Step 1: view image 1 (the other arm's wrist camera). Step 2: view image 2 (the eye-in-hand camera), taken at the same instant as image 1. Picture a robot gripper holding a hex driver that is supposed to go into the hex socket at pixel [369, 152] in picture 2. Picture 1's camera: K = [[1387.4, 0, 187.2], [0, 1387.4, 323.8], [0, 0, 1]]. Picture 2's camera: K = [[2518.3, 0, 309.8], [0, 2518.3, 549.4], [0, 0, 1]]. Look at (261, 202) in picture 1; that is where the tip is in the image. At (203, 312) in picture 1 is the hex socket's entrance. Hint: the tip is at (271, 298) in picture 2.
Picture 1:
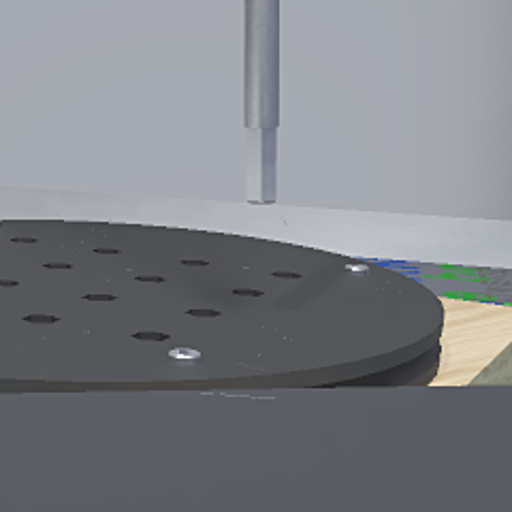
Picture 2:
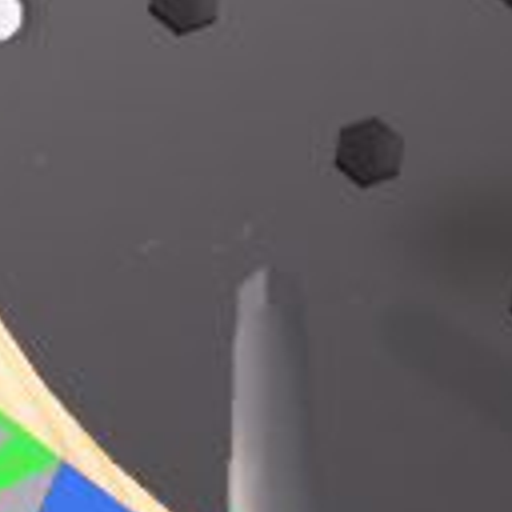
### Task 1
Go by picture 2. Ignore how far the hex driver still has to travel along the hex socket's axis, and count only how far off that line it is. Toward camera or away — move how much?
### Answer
5.3 mm toward the camera.

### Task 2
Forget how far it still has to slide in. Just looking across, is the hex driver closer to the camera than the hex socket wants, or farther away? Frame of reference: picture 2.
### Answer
farther away

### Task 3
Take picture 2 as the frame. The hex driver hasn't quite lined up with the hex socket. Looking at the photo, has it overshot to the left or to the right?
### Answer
It has overshot to the left.

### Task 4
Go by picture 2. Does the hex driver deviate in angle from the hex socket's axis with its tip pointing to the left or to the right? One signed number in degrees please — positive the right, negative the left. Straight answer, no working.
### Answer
-1

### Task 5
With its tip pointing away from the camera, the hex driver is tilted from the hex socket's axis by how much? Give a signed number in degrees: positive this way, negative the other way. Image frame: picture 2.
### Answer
3

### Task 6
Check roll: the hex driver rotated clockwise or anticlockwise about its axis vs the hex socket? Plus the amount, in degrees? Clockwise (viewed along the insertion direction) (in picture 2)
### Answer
20° anticlockwise
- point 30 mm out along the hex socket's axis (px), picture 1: (214, 96)
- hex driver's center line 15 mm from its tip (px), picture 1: (261, 88)
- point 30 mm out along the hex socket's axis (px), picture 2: (377, 283)
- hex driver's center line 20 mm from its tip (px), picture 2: (272, 388)
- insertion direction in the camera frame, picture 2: [0.00, -0.40, 0.91]
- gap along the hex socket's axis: 16.7 mm
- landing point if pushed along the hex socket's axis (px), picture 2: (275, 225)
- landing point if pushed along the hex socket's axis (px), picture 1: (254, 323)

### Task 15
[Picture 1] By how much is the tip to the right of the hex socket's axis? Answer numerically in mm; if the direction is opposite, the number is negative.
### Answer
7.1

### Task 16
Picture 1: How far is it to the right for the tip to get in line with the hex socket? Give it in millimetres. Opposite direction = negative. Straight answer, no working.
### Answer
-7.1
